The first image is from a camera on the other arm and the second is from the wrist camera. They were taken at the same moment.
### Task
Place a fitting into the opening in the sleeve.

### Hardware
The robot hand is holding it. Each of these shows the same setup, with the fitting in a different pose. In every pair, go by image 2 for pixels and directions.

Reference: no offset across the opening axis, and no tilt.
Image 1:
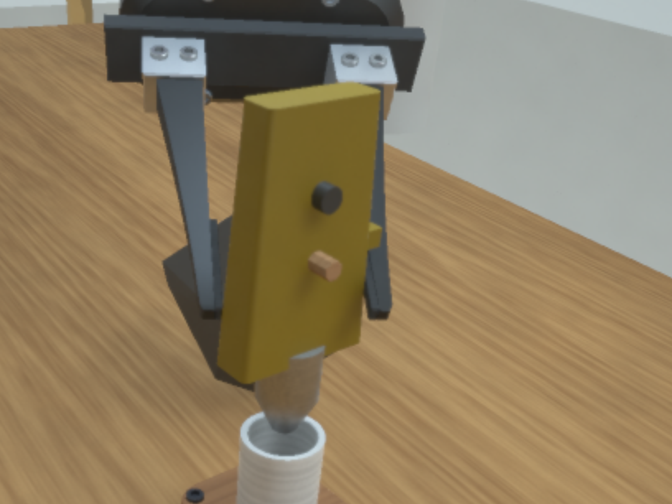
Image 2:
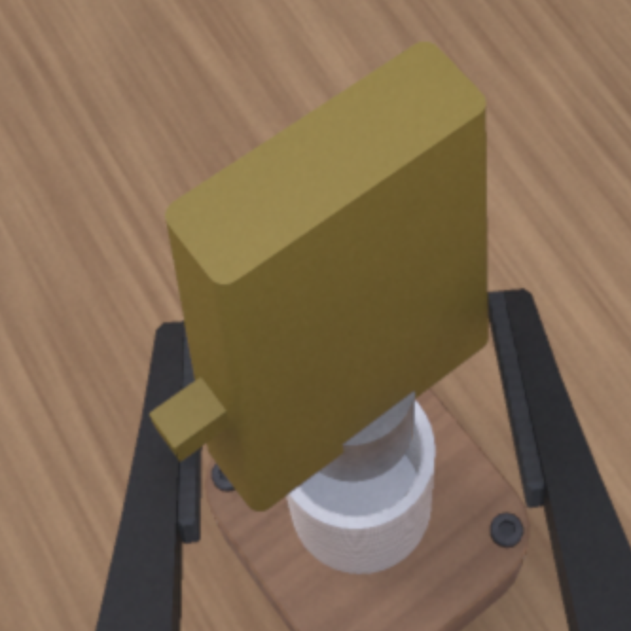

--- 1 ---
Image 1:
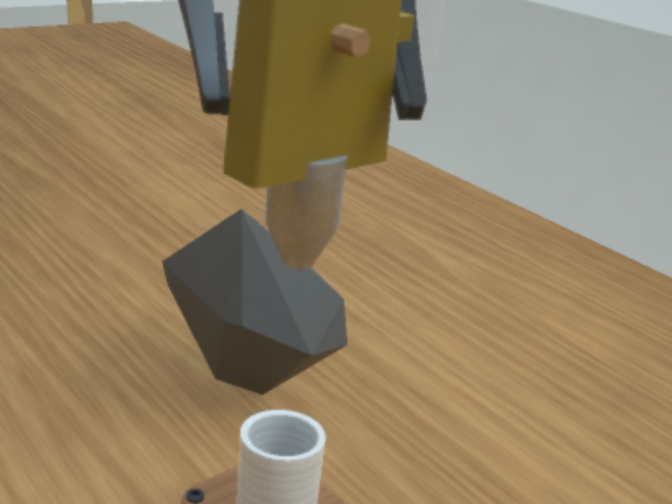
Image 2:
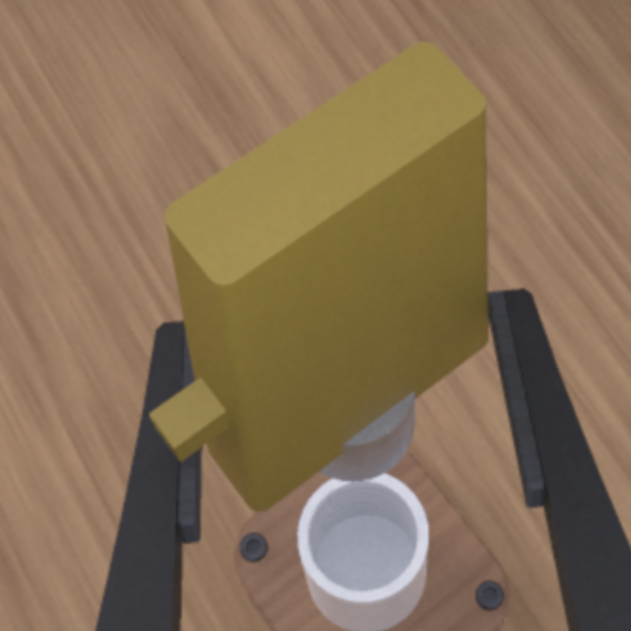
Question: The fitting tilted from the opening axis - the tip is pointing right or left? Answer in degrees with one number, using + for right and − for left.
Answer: 0
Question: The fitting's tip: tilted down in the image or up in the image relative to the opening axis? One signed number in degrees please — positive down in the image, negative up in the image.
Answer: 0
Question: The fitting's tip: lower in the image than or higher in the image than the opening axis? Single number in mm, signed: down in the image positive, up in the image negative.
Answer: -0.5
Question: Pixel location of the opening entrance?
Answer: (363, 534)
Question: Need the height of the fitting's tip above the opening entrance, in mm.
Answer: 48.0 mm

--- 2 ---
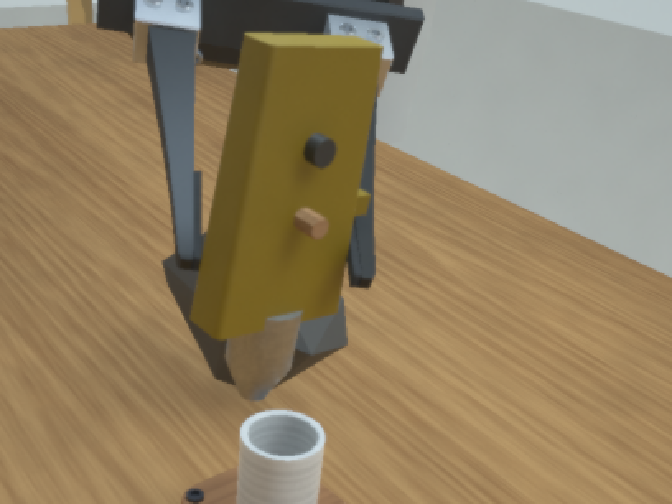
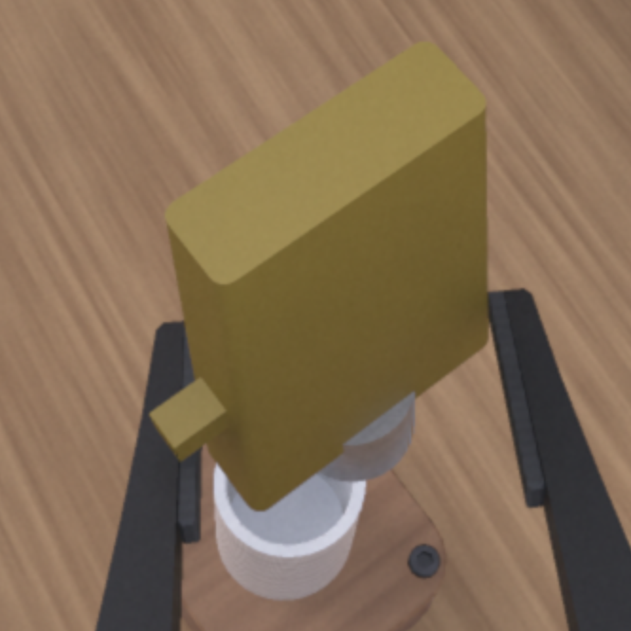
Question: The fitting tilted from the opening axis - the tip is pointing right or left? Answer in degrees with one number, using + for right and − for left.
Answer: 6
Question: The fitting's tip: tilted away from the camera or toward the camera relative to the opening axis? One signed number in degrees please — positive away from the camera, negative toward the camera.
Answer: 2
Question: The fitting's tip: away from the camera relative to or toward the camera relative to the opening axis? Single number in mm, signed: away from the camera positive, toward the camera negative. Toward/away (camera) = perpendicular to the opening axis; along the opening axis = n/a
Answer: 2.5
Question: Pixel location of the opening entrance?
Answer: (290, 480)
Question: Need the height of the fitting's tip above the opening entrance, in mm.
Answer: 13.0 mm

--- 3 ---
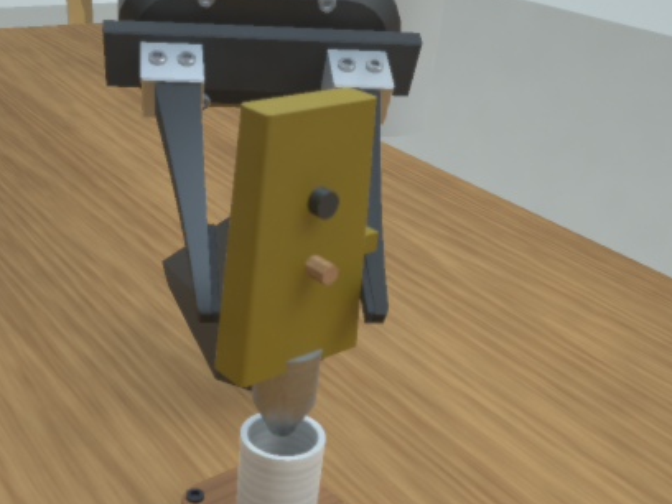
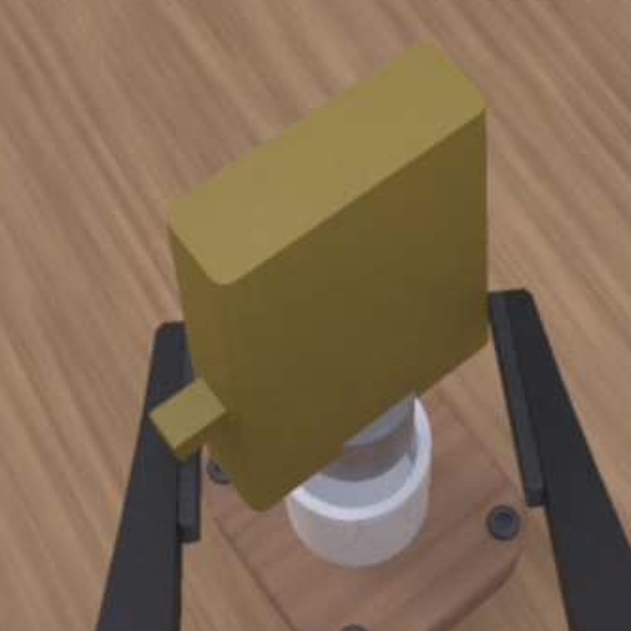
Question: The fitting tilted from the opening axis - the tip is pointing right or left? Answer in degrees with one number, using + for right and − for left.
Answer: 0
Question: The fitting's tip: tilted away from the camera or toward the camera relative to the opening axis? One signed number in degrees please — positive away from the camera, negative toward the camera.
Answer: 0
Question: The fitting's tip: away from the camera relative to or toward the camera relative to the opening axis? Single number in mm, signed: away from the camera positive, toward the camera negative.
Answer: -0.9
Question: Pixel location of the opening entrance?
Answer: (352, 441)
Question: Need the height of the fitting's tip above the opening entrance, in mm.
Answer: 1.1 mm

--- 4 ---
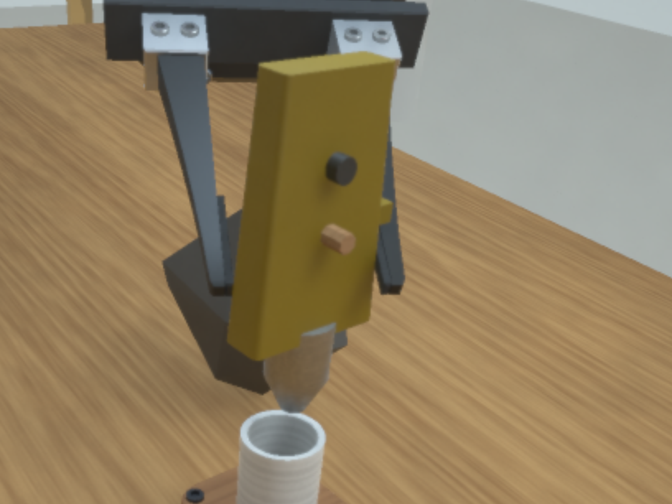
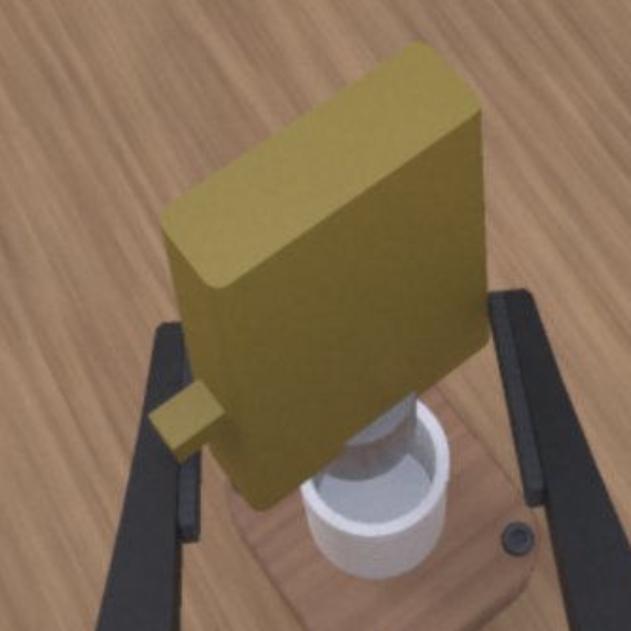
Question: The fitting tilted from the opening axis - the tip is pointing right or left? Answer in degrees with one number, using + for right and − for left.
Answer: 0
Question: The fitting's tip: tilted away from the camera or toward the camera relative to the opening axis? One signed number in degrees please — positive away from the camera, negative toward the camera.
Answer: 0
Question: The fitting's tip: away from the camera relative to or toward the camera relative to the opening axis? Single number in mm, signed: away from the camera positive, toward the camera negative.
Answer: -0.2
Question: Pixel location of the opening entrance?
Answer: (372, 459)
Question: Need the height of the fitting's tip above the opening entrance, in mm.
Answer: 8.6 mm

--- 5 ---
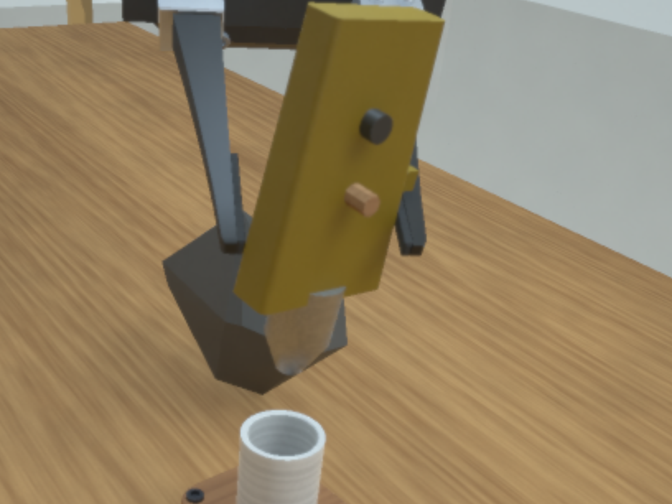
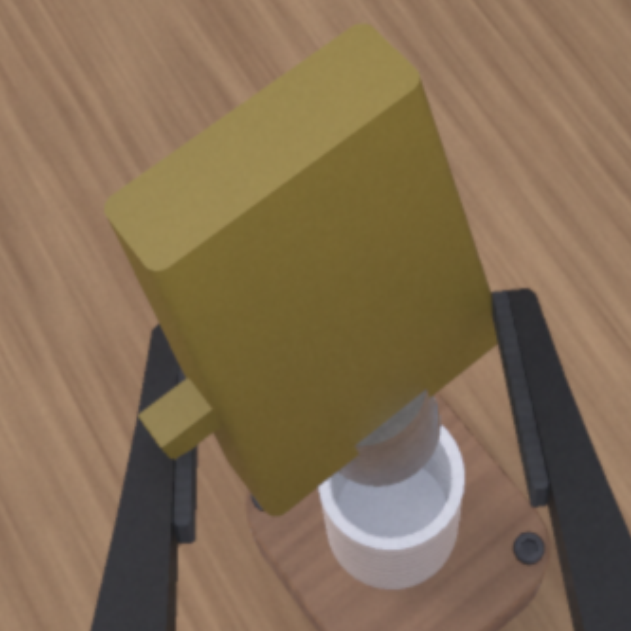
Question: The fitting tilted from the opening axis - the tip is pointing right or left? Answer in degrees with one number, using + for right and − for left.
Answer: 7
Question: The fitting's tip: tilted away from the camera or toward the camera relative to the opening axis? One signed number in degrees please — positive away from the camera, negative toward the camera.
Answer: -2
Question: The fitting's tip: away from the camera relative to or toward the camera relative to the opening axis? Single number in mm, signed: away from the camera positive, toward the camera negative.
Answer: -2.1
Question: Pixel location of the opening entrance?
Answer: (391, 475)
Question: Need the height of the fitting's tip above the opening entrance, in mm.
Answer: 19.0 mm
